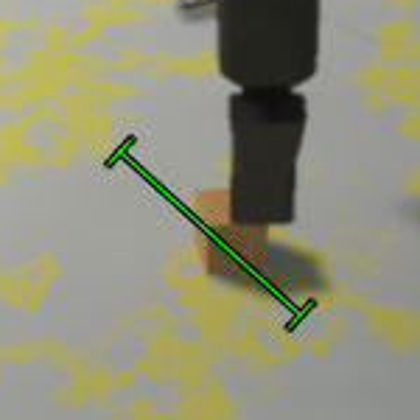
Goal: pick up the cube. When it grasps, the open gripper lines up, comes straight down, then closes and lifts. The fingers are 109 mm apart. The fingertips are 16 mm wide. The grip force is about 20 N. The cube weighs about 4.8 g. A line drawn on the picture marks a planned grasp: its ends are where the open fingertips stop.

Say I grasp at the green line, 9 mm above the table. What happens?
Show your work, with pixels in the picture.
Open fingertips: (120, 151) and (300, 314)
Way in: clear.
The fingers overlap it by 11 mm from their tips.
Width at the pads: 23 mm
Once gripped, the pads press on it about 5° from head-on.
Weight: about 4.8 g
Center of mass: (230, 230), 6 mm horizontally from the middle of where it's gripped
The pads can hold that.
Answer: It's held firmly, and lifts cleanly.
